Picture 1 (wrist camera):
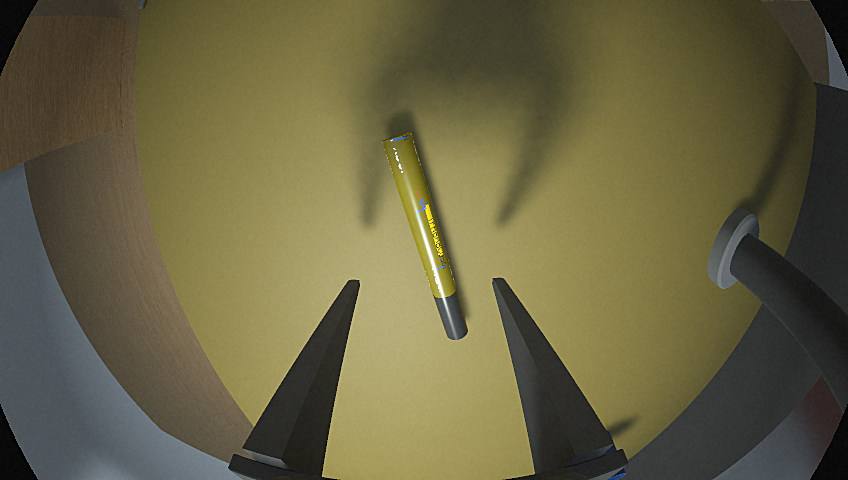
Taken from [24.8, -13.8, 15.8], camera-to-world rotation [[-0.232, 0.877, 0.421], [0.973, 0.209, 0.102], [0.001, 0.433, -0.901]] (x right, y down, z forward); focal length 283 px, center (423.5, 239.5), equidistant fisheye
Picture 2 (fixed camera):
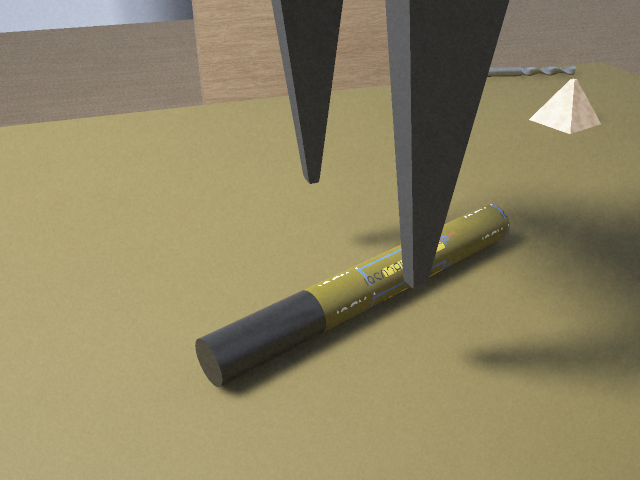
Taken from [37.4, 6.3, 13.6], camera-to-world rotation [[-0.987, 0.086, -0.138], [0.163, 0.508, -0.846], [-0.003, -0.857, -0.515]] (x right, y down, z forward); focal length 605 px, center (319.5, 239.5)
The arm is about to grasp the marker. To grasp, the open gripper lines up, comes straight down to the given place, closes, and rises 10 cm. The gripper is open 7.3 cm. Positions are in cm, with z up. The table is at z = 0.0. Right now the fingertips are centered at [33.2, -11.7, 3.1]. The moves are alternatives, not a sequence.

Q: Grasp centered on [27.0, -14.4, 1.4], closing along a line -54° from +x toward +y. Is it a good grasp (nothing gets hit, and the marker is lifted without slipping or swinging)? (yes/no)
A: no

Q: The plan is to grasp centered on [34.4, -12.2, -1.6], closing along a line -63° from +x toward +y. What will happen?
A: A finger hits the table on the way in.

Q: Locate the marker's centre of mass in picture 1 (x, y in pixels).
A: [432, 251]

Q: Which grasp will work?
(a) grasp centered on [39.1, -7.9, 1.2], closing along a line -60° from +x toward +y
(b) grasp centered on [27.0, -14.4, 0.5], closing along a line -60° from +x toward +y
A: (b)

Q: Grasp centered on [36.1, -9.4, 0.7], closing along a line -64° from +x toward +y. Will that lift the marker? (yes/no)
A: yes

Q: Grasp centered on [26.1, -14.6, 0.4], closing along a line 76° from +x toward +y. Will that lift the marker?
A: No.

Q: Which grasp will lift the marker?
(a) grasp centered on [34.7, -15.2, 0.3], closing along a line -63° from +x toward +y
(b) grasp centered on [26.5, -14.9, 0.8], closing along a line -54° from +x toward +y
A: (b)
